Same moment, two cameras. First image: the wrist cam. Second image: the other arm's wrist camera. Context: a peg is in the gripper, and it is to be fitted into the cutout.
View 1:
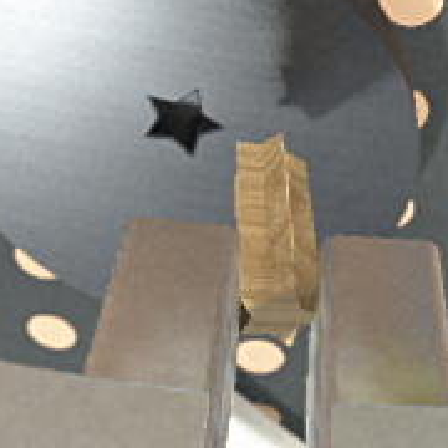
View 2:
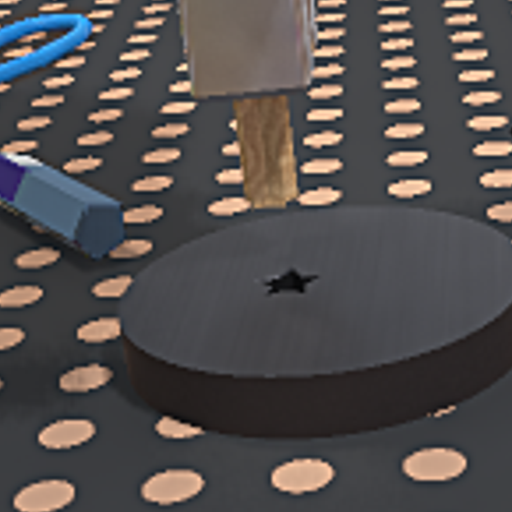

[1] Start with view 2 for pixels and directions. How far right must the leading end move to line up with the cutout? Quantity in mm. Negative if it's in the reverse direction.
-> 1.0
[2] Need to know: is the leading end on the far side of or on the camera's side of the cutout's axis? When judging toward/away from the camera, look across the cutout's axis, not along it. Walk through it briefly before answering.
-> View 2: leading end at (271, 202), cutout at (288, 282)
View 1: leading end at (267, 160), cutout at (181, 122)
Let g be the gap along the axis, d the offset away from view 2's camera, and s the offset to the right in view 2
s ≈ -1.0 mm
In view 2 it looks 13.4 mm out along the axis: 0.92 g + 0.39 d = 13.4
In view 1 it looks 11.1 mm across the axis (right is positive): 0.95 d + 0.3 s = 11.1
Solving: g = 9.5 mm, d = 12.0 mm
Answer: far side
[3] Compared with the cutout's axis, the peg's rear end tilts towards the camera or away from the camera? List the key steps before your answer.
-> If it were straight, the peg would be seen about 70° from end-on
It's seen about 76° from end-on
Its rear end leans 76 - 70 = 6° away from the camera, so its leading end points towards the camera
Answer: away
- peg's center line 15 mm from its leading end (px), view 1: (272, 243)
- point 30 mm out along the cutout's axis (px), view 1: (140, 280)
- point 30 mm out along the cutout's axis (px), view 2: (264, 102)
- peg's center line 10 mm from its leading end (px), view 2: (264, 142)
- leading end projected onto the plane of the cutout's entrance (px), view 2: (278, 255)
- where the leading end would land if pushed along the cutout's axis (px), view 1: (272, 117)
